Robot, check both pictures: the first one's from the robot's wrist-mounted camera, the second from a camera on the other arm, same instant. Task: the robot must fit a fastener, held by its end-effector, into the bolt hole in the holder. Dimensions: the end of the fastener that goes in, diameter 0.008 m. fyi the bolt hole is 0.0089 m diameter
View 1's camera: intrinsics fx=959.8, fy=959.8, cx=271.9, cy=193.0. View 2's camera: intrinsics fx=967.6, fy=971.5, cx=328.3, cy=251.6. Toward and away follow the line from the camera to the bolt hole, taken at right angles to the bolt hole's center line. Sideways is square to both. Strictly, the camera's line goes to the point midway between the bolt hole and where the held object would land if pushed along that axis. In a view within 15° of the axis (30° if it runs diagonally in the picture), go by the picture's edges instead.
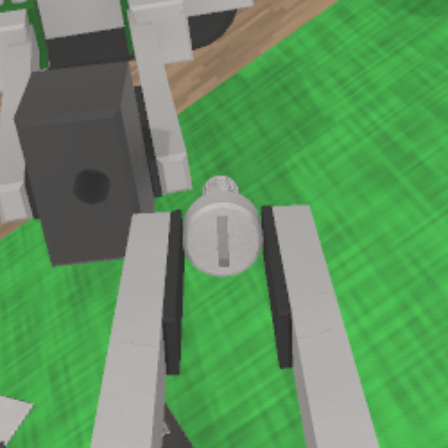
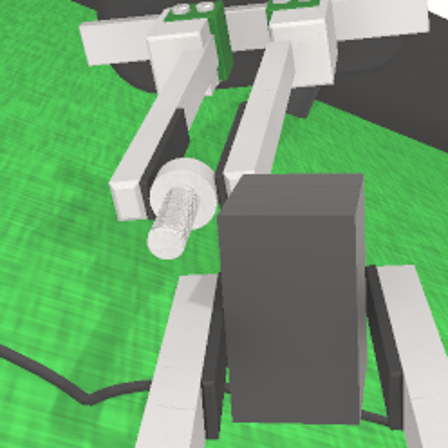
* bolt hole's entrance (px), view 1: (91, 186)
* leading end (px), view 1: (220, 192)
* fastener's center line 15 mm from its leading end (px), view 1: (221, 218)
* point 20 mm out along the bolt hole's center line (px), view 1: (81, 236)
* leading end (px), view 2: (165, 244)
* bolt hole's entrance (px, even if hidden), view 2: (297, 259)
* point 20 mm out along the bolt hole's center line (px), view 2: (308, 226)
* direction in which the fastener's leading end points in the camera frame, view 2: [-0.06, 0.51, -0.86]
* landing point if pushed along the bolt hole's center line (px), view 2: (154, 259)
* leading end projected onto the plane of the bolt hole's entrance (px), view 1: (220, 172)
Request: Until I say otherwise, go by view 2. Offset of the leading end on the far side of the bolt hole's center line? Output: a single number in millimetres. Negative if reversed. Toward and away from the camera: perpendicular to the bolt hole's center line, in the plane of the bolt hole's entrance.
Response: +14.3
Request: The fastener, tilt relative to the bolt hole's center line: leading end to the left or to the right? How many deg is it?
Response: right, 6°
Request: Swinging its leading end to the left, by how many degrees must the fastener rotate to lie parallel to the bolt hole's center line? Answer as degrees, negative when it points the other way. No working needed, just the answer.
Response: +6
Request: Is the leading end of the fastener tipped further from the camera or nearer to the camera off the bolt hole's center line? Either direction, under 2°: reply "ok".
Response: further
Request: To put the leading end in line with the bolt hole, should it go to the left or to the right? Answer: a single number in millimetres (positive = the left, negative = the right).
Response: -24.8
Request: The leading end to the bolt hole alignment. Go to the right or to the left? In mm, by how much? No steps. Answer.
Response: right, 24.8 mm
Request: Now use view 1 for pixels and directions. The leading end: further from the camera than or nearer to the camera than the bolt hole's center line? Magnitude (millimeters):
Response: nearer, 6.7 mm
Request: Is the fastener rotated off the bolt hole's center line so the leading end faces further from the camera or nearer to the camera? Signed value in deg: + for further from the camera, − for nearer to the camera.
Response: +10
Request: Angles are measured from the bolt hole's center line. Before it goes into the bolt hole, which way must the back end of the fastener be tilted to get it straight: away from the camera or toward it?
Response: The back end must be tilted 10° away from the camera.
